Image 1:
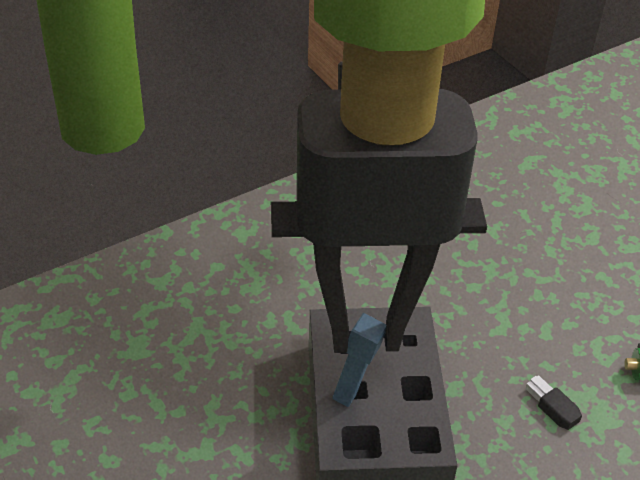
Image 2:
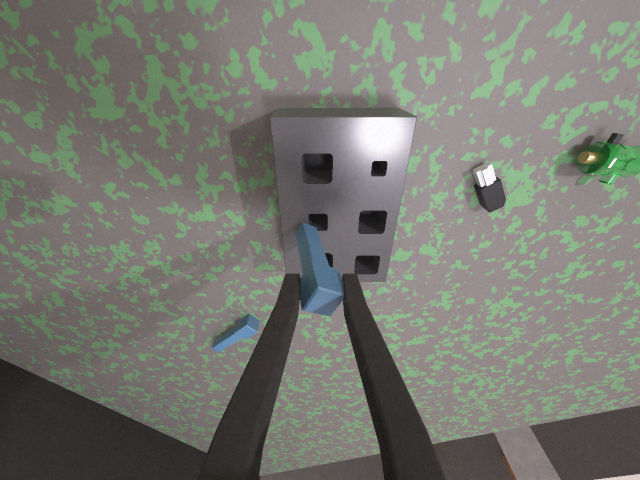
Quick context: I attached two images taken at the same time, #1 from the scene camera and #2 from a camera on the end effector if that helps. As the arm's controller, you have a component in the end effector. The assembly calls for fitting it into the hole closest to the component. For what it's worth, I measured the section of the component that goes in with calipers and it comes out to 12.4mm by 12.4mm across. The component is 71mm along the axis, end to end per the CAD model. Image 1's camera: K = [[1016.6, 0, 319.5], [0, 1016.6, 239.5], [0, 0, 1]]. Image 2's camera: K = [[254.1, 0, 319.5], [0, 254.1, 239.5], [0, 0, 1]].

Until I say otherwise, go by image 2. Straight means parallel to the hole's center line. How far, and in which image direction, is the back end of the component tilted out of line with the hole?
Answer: 10° to the right
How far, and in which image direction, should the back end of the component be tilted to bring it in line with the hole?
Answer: 10° to the left
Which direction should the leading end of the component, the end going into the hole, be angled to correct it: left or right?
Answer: right
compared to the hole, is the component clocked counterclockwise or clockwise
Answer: clockwise
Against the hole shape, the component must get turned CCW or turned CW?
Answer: CCW
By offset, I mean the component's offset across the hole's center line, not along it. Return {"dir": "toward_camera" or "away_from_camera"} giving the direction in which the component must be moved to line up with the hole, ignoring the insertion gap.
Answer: {"dir": "toward_camera"}
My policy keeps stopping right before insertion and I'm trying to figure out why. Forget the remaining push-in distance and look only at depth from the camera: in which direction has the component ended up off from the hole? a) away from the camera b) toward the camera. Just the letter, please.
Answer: a
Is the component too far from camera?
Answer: Yes
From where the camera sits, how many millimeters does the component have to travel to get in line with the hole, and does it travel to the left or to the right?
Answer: 8.3 mm, to the right
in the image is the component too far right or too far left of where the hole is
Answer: too far left
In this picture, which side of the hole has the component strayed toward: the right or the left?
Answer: It has strayed toward the left.
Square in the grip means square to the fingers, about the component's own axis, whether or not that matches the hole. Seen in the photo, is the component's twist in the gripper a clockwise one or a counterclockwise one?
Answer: It's a clockwise twist.
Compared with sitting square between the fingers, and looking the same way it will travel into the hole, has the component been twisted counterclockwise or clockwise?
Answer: clockwise
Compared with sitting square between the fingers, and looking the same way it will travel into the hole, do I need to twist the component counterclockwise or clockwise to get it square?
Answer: counterclockwise
